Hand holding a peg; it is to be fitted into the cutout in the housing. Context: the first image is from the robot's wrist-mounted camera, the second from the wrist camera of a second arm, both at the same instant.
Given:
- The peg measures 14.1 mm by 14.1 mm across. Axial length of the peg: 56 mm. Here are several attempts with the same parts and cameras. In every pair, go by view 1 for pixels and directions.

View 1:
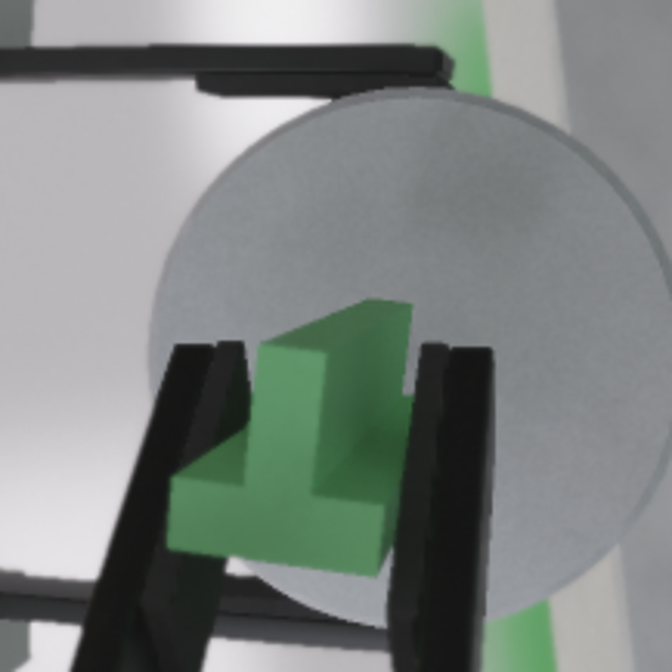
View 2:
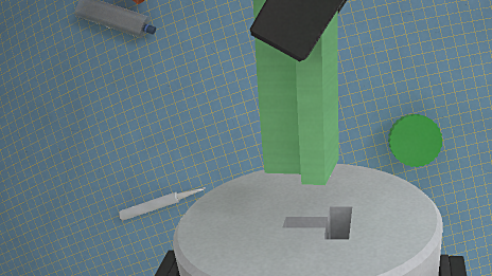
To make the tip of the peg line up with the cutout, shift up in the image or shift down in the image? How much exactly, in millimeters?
down, 3 mm

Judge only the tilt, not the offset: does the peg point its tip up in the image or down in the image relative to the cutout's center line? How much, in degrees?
0°

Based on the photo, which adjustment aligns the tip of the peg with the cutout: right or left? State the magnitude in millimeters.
left, 3 mm

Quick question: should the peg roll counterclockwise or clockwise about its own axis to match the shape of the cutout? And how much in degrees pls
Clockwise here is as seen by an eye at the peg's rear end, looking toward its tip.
counterclockwise, 7°
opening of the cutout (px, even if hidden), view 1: [371, 390]
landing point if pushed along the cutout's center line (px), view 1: [395, 359]
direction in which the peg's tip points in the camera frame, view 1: [-0.01, -0.15, 0.99]

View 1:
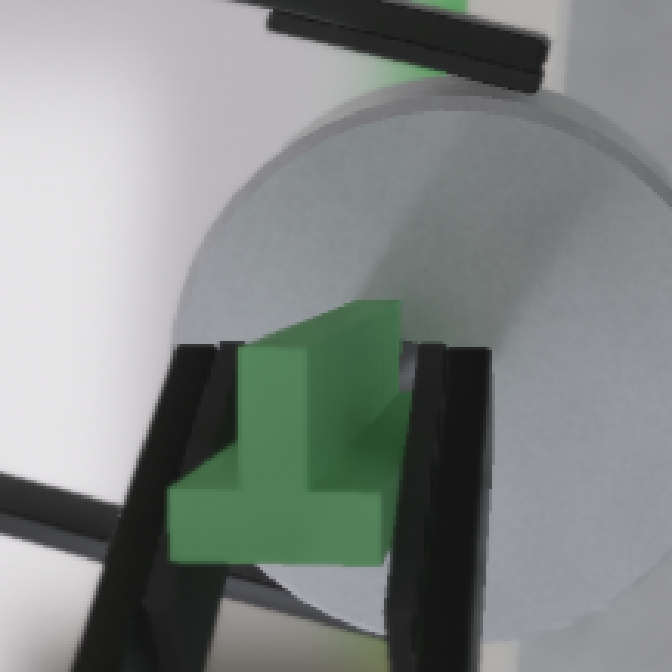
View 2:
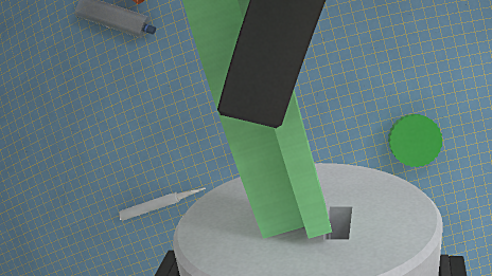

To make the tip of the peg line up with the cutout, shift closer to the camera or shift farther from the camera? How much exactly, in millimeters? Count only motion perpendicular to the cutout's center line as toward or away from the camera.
farther, 4 mm

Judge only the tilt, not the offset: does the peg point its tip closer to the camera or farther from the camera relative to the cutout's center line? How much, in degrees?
farther, 11°

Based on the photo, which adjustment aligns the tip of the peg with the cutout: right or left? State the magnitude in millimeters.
right, 4 mm

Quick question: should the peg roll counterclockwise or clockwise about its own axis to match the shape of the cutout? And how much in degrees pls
clockwise, 12°
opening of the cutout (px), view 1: [406, 408]
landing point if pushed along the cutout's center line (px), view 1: [379, 364]
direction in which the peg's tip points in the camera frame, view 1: [-0.01, -0.15, 0.99]

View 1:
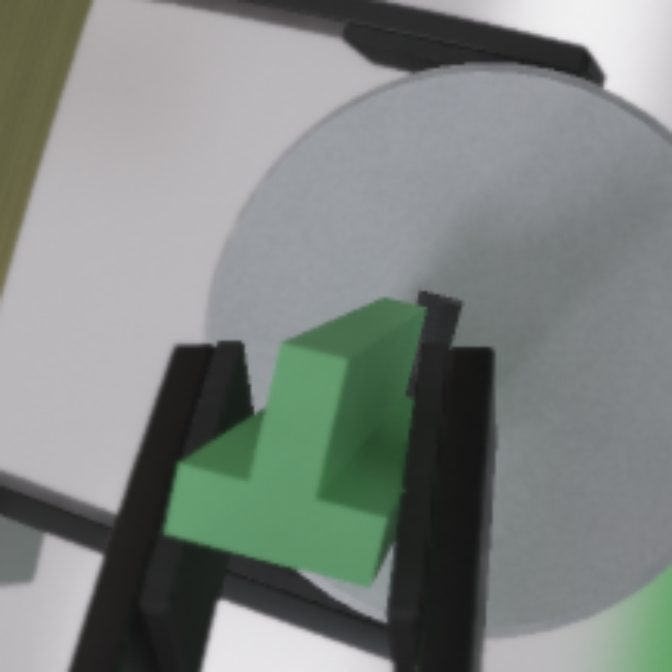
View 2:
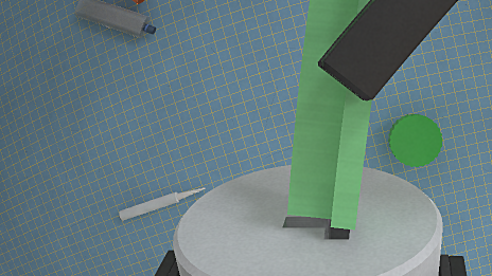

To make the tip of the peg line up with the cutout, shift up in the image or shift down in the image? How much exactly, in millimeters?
up, 1 mm

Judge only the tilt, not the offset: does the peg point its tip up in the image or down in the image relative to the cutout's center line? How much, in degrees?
up, 9°

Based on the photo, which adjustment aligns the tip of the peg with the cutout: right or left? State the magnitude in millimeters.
right, 3 mm

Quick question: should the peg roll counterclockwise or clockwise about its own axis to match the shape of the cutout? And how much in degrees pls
0°
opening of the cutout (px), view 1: [423, 362]
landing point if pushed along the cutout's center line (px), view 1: [396, 371]
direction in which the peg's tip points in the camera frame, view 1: [-0.01, -0.15, 0.99]

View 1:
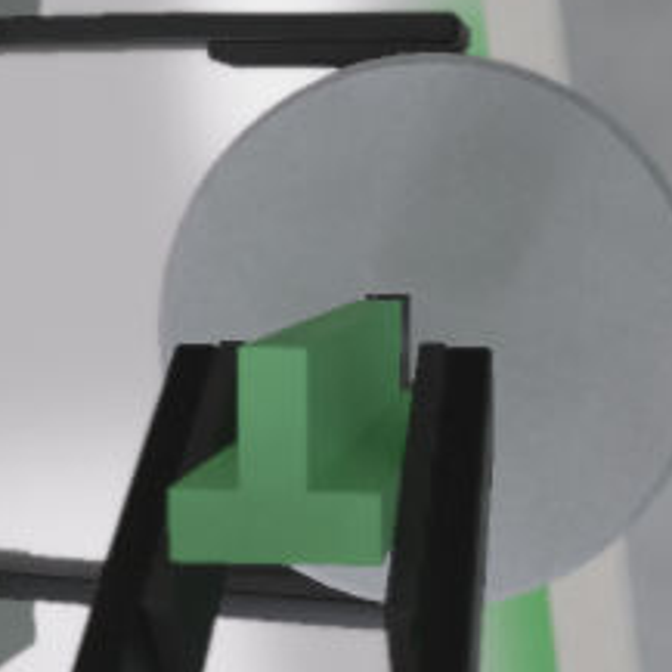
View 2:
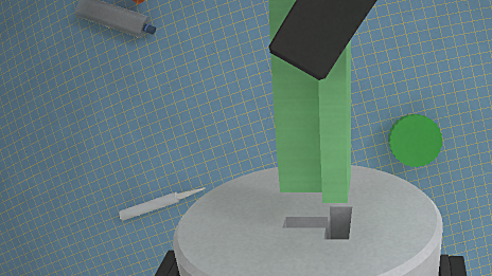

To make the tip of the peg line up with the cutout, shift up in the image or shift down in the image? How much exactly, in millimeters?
0 mm

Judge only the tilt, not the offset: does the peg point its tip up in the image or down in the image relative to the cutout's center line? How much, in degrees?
0°

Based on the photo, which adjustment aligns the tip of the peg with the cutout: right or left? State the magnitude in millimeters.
0 mm

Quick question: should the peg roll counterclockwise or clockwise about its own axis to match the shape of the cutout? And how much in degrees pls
0°
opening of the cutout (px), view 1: [387, 361]
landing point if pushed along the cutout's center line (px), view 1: [387, 361]
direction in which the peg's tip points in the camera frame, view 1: [-0.01, -0.15, 0.99]

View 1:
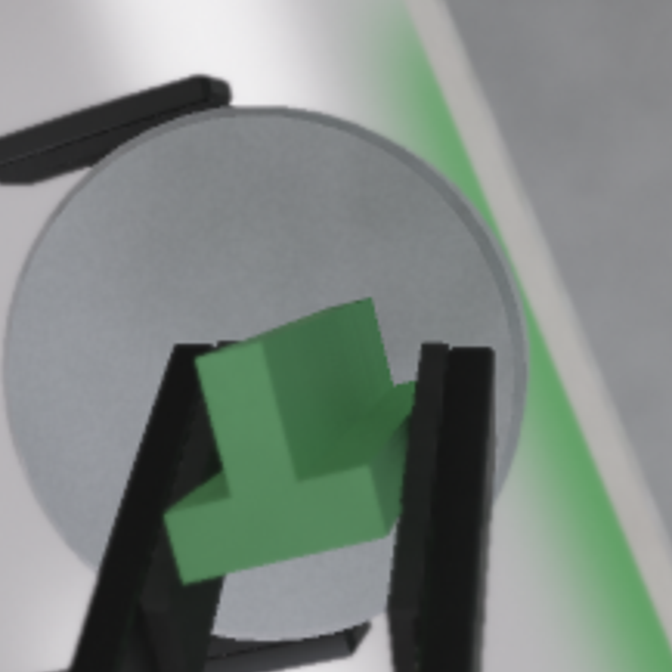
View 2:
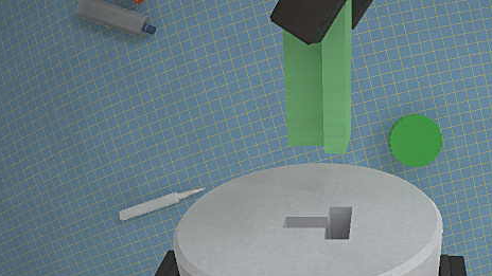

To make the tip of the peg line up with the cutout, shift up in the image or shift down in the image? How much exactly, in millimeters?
down, 6 mm

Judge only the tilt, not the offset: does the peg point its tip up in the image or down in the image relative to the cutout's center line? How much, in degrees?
0°

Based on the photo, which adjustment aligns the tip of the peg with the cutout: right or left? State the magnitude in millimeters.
left, 18 mm

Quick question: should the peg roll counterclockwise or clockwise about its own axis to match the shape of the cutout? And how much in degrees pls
counterclockwise, 2°
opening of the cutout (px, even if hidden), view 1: [222, 415]
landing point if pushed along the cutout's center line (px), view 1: [380, 359]
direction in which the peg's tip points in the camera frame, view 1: [-0.01, -0.15, 0.99]
